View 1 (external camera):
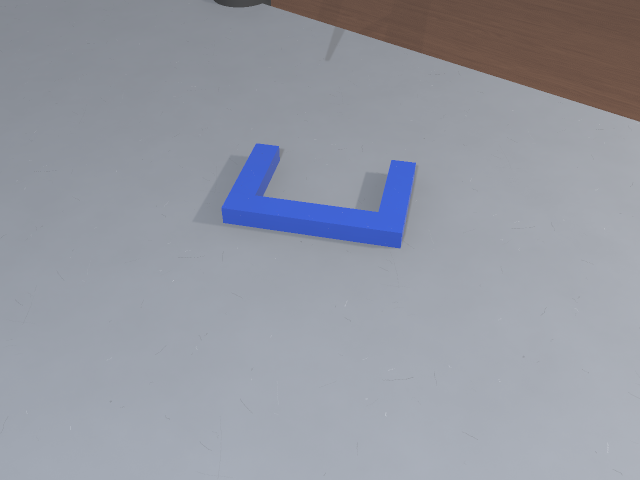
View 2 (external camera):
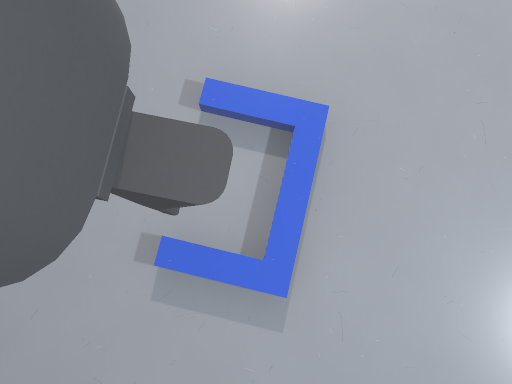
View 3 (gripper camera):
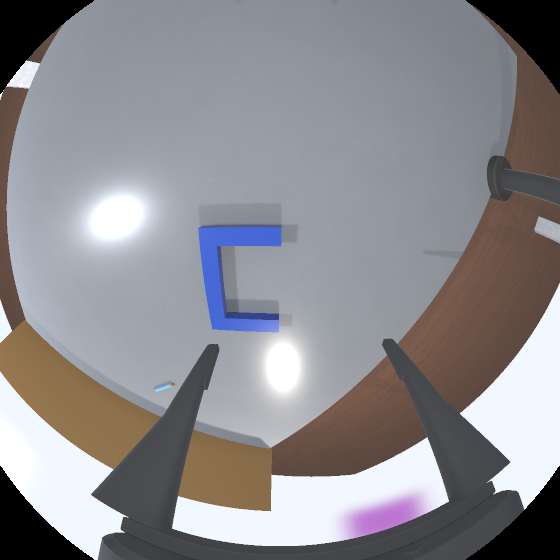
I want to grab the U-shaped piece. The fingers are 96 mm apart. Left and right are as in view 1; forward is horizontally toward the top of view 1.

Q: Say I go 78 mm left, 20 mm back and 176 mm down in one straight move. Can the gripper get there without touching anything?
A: Yes.
